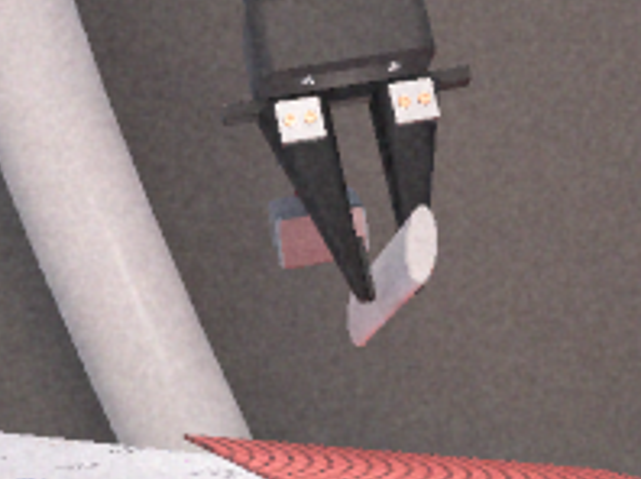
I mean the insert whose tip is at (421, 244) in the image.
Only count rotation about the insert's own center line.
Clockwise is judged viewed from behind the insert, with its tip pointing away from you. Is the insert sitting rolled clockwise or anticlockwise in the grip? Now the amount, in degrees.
Anticlockwise, 15.1°
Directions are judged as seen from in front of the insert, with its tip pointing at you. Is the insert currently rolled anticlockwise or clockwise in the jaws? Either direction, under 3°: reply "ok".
Clockwise
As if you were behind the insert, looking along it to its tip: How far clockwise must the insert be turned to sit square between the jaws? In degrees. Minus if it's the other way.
15.1
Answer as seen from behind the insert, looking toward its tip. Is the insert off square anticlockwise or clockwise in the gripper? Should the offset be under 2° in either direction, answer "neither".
Anticlockwise
